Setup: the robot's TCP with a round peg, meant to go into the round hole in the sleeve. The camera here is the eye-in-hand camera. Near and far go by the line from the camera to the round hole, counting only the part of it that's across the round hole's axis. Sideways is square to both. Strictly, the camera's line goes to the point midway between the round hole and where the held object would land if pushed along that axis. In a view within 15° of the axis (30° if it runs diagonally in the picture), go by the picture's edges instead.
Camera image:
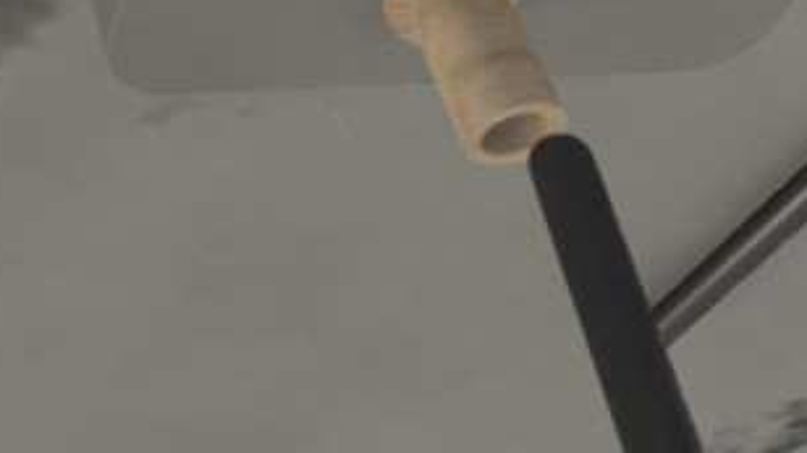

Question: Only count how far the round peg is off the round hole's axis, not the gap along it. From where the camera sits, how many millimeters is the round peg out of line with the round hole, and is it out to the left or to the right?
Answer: 2.8 mm, to the right
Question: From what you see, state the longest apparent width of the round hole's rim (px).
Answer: 71 px
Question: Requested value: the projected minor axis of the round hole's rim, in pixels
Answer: 36 px
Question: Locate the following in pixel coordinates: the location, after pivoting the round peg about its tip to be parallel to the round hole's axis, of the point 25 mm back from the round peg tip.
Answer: (671, 387)
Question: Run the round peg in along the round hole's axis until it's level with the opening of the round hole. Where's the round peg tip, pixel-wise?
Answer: (547, 128)
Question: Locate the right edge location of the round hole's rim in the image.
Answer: (550, 122)
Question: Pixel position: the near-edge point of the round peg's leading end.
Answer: (549, 131)
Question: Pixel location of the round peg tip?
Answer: (552, 139)
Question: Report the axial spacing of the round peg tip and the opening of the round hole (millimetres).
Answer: 1.2 mm
